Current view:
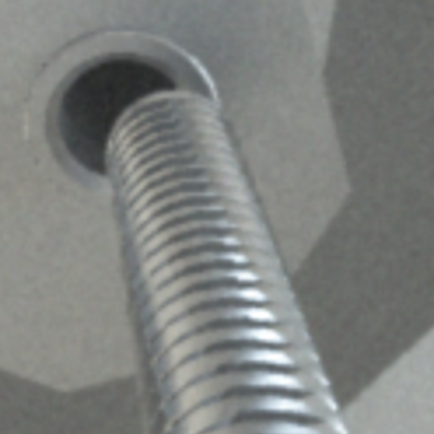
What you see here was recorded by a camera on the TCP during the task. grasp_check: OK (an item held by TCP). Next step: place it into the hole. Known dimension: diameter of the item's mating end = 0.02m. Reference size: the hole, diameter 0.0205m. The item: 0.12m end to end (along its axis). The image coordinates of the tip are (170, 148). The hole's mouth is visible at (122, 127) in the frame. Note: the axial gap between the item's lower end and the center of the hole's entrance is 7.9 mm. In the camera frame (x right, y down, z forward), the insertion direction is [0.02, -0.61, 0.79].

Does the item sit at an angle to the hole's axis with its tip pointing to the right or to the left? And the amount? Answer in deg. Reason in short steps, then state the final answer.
Tip at (170, 148)
50 mm back along its center line: (223, 357)
If it were straight, that would be at (181, 359)
The difference has a component of 41.9 px to the right
At about 9.11 px/mm, that's 41.9 / 9.11 = 4.6 mm
Its back end leans asin(4.6 / 50) = 5° that way, so its tip points to the left
=> left, 5°
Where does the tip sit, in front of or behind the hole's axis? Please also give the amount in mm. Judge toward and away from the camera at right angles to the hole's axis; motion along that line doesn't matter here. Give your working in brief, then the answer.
Tip at (170, 148), hole at (122, 127)
Gap along the axis ≈ 7.9 mm
Pushed straight in, it lands at (169, 125)
Its miss has a component of 1.6 px toward the viewer
Scale that way ≈ 5.87 px/mm
Offset = 1.6 / 5.87 = 0.3 mm
=> in front, 0.3 mm
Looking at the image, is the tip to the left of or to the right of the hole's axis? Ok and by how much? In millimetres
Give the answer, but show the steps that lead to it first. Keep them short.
Tip at (170, 148), hole at (122, 127)
Gap along the axis ≈ 7.9 mm
Pushed straight in, it lands at (169, 125)
Its miss has a component of 46.9 px to the right
Scale that way ≈ 6.4 px/mm
Offset = 46.9 / 6.4 = 7.3 mm
=> right, 7.3 mm
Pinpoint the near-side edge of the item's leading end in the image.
(171, 92)
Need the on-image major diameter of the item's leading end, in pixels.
121 px
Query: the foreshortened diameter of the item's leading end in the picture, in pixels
107 px
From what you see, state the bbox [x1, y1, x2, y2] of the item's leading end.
[111, 92, 230, 200]
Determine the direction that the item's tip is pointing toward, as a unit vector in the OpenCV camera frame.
[-0.07, -0.60, 0.79]
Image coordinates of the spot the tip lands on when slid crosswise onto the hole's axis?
(122, 151)
